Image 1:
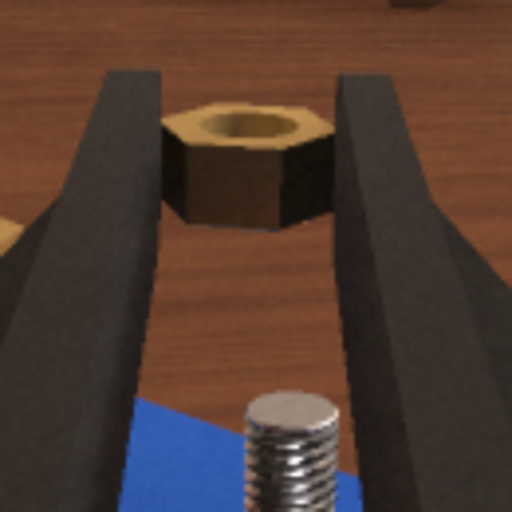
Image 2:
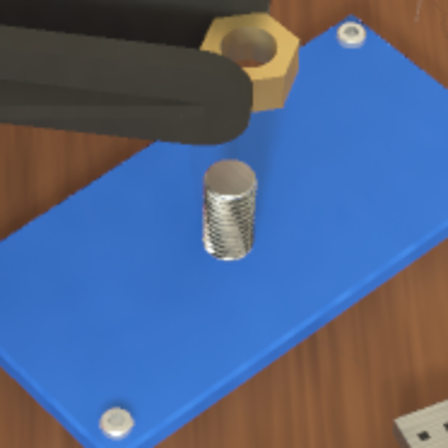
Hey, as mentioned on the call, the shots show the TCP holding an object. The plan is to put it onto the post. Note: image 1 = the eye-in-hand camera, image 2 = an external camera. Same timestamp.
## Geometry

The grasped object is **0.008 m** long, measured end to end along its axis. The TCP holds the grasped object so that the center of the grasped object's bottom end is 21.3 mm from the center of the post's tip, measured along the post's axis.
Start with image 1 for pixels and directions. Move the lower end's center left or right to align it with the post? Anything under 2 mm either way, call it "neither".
right
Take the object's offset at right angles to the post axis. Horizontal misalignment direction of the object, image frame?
left
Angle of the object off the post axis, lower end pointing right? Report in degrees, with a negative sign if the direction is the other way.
0
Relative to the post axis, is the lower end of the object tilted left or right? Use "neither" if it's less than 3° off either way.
neither
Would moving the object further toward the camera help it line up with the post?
Yes
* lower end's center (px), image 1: (247, 206)
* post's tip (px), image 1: (292, 409)
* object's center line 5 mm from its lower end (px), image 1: (247, 158)
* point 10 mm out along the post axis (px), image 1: (294, 318)
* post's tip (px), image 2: (230, 177)
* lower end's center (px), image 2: (247, 80)
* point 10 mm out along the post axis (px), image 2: (230, 141)
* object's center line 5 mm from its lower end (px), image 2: (248, 60)
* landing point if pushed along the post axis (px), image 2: (245, 159)
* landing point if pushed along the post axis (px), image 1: (243, 400)
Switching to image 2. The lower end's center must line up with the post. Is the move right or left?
left
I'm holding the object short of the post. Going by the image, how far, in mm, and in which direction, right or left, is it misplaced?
2.8 mm, right
